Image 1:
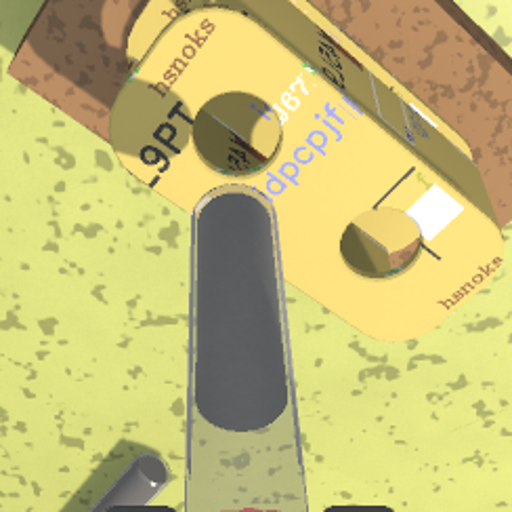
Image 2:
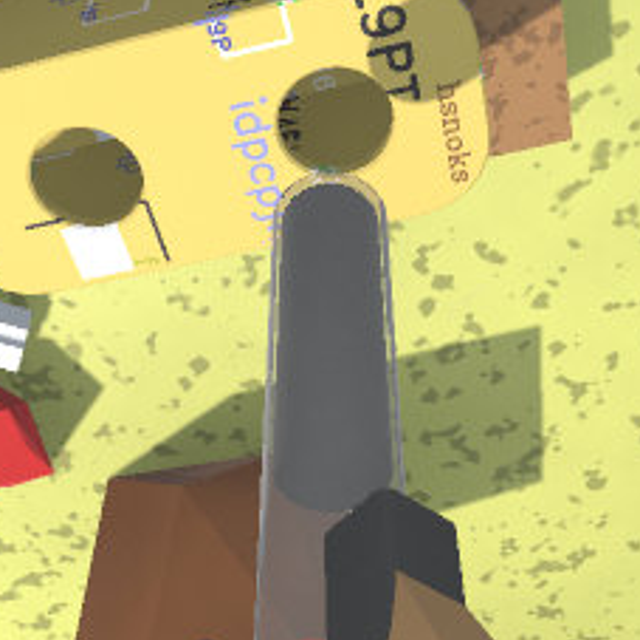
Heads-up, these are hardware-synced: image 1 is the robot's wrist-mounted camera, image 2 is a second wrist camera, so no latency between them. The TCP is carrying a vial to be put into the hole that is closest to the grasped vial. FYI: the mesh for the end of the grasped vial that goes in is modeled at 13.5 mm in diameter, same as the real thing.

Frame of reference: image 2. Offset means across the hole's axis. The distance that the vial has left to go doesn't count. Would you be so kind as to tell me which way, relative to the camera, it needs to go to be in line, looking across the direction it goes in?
Away from the camera
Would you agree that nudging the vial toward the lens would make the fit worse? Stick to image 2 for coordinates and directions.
Yes
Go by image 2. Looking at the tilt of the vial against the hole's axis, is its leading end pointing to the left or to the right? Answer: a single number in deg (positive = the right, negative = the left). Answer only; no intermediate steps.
1
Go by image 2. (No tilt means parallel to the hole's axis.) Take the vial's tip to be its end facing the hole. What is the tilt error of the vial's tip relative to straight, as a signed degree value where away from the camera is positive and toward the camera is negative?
-2°
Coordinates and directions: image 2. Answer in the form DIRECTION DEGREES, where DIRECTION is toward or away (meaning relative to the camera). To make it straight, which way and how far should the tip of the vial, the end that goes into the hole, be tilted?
away 2
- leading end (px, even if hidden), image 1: [234, 219]
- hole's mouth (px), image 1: [235, 137]
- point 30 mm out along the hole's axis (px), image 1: [233, 230]
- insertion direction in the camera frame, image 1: [0.00, -0.71, 0.70]
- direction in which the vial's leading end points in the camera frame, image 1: [-0.04, -0.71, 0.71]
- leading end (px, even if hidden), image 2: [329, 216]
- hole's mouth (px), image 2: [336, 124]
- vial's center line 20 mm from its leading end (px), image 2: [331, 326]
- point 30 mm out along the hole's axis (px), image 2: [344, 256]
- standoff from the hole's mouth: 23.7 mm
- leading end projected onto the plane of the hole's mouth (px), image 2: [324, 116]
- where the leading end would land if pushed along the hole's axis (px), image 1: [235, 147]
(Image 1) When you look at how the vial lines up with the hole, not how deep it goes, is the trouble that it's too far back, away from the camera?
Yes
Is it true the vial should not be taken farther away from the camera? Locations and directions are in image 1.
Yes
